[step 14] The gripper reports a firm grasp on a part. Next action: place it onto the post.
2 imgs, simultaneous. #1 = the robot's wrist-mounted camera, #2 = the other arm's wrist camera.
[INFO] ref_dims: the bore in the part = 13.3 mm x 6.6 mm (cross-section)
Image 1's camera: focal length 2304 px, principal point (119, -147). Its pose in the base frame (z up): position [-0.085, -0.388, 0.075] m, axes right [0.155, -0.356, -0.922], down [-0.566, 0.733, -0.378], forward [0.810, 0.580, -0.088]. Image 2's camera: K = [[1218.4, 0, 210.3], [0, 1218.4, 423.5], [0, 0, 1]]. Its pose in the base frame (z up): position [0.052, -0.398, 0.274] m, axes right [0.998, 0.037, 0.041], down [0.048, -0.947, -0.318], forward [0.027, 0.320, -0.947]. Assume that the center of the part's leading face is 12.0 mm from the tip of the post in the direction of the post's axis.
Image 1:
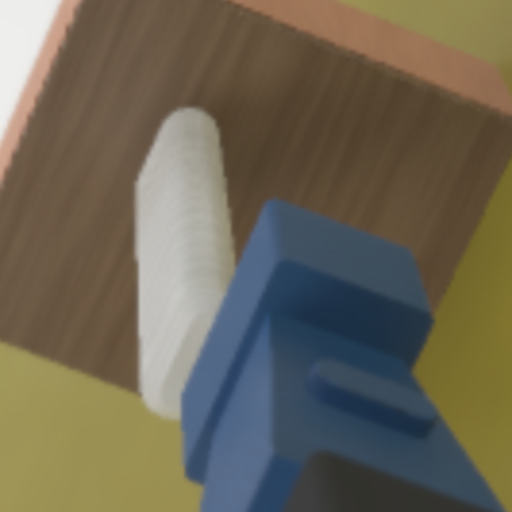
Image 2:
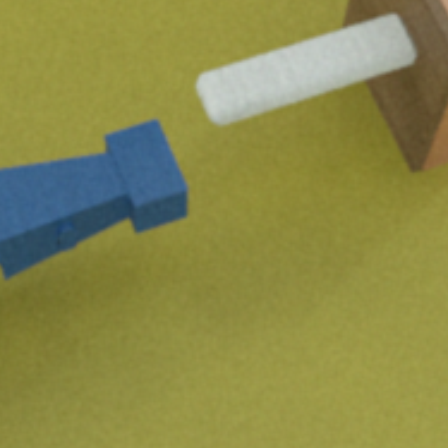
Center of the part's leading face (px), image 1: (295, 327)
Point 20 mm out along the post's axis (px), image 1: (200, 472)
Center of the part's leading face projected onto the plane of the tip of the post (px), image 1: (285, 269)
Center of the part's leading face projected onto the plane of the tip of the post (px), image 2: (221, 152)

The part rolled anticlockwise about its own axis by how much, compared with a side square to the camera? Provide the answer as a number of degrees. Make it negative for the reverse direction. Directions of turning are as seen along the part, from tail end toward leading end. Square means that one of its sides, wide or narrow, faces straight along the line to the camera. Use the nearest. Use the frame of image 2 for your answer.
30
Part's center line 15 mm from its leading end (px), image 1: (310, 411)
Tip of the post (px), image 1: (192, 362)
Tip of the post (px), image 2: (204, 102)
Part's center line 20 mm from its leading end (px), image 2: (89, 195)
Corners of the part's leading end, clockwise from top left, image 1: (268, 194), (417, 250), (322, 457), (176, 403)
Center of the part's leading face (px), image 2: (172, 168)
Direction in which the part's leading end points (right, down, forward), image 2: [0.93, -0.33, 0.15]
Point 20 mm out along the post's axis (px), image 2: (122, 128)

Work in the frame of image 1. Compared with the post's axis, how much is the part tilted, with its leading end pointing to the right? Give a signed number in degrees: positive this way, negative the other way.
0
